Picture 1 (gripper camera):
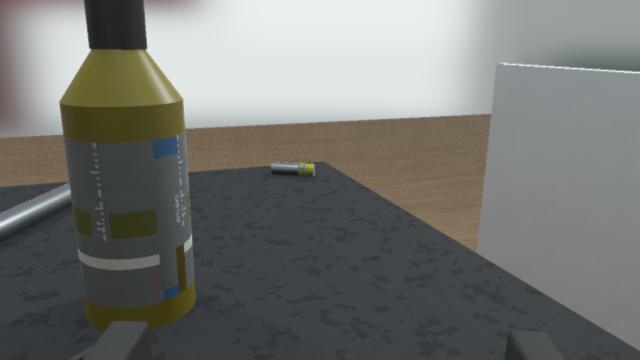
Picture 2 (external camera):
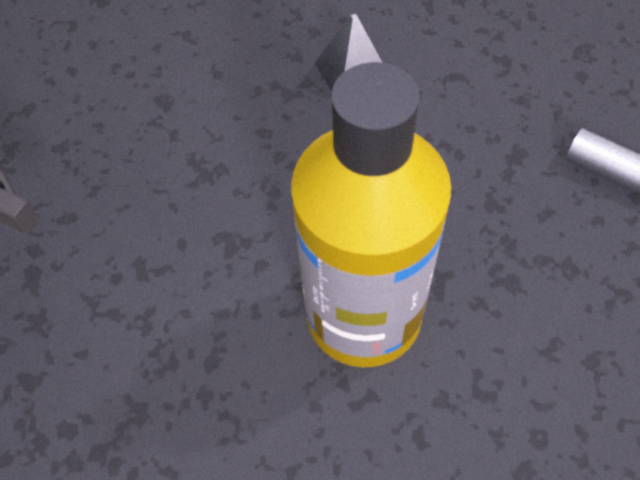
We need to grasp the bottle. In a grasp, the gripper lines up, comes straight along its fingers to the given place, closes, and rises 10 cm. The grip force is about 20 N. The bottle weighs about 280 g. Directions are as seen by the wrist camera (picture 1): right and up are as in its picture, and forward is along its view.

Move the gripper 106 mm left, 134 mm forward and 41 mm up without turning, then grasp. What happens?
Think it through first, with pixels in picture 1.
Open fingertips: (40, 188) and (213, 191)
Their height above the table: 73 mm
Way in: clear.
The fingers overlap it by 22 mm from their tips.
Width at the pads: 57 mm
Once gripped, the pads press on it about 20° from head-on.
Weight: about 280 g
Center of mass: (132, 189)
The pads can hold that.
Answer: It's held firmly, and lifts cleanly.
